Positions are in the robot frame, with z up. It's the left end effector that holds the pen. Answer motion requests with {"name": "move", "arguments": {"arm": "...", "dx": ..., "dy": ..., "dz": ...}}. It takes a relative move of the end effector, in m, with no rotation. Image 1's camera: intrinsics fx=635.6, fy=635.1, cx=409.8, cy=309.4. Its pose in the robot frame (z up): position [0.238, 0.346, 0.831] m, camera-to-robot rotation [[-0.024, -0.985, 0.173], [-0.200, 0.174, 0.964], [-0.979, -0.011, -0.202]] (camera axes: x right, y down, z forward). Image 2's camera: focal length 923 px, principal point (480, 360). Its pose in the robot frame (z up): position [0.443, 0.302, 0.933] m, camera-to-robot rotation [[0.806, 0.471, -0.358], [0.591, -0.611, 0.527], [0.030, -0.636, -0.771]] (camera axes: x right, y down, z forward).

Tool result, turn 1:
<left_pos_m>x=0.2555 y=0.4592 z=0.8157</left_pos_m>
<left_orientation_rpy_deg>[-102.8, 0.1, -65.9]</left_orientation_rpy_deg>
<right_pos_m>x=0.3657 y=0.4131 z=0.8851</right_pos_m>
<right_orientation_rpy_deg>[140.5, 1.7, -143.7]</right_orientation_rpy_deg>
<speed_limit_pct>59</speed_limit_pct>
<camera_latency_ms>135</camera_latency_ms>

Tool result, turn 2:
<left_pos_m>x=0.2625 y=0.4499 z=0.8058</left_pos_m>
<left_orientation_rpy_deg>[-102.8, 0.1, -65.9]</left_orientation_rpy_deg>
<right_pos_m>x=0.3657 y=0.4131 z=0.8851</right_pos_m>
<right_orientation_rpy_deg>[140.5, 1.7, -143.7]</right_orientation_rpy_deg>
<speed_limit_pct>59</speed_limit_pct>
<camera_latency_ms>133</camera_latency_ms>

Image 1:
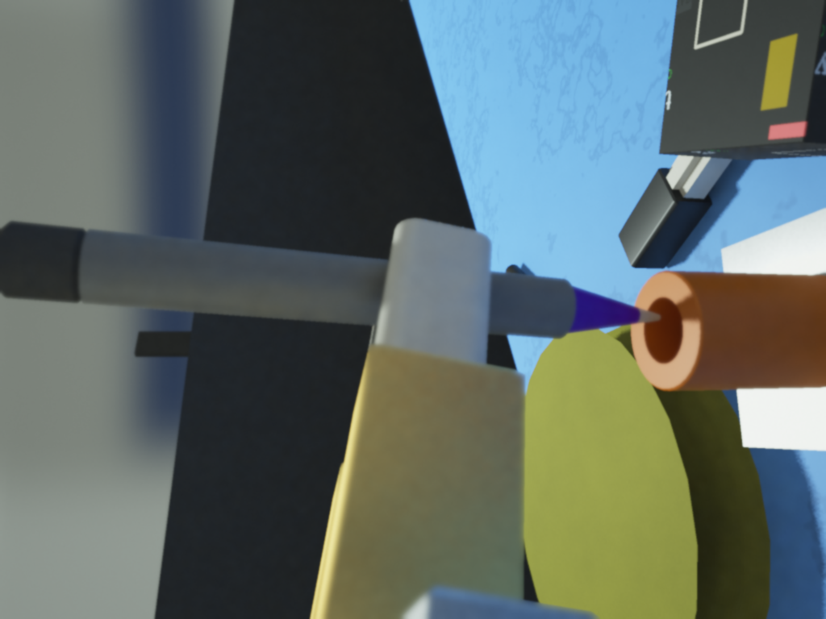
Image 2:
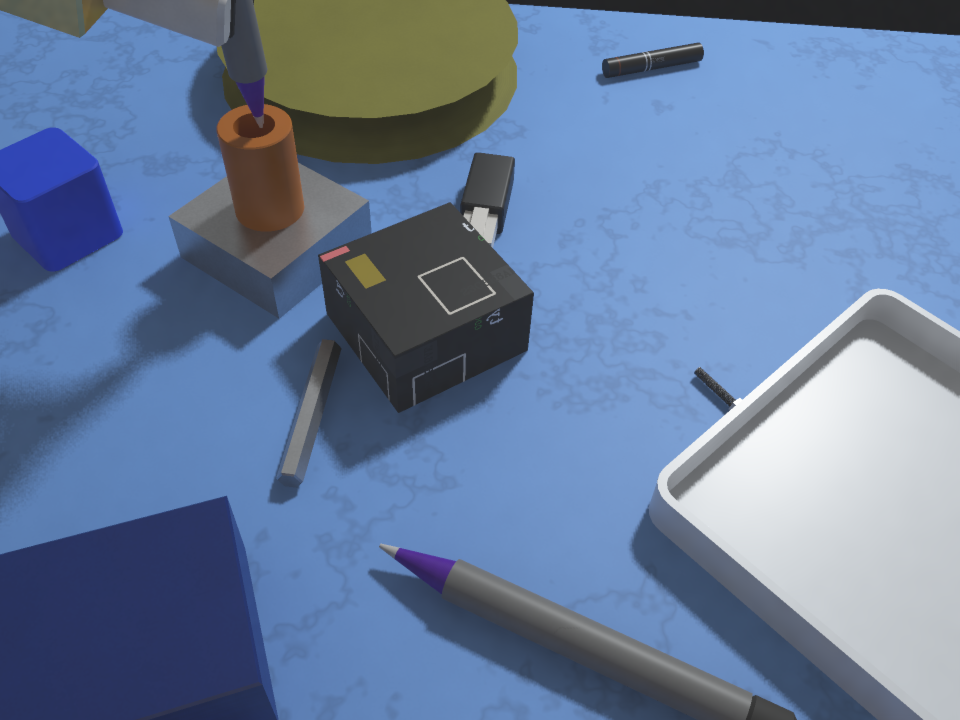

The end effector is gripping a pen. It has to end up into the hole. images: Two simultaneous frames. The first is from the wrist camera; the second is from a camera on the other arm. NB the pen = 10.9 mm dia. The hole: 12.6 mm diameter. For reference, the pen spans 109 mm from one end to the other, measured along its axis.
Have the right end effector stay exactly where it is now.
{"name": "move", "arguments": {"arm": "right", "dx": 0.0000, "dy": 0.0000, "dz": 0.0000}}
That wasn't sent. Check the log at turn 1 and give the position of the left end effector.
x=0.2555 y=0.4592 z=0.8157
